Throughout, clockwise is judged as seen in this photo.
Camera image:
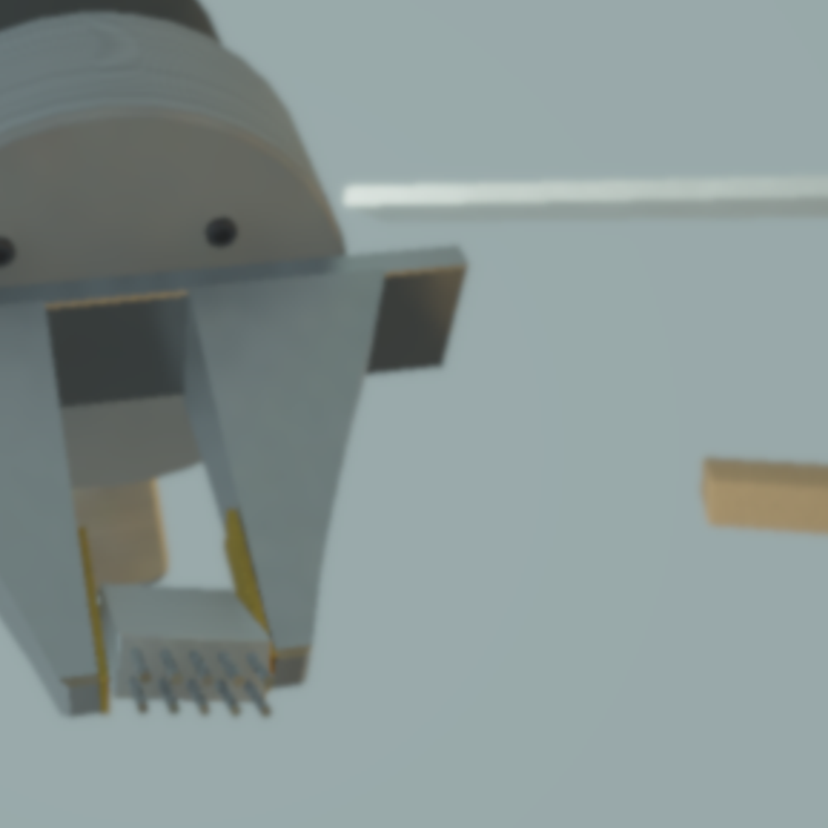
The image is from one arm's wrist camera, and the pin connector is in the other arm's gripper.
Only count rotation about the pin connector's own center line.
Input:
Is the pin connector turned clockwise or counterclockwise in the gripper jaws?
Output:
Clockwise

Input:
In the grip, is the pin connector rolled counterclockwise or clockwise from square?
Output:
Clockwise
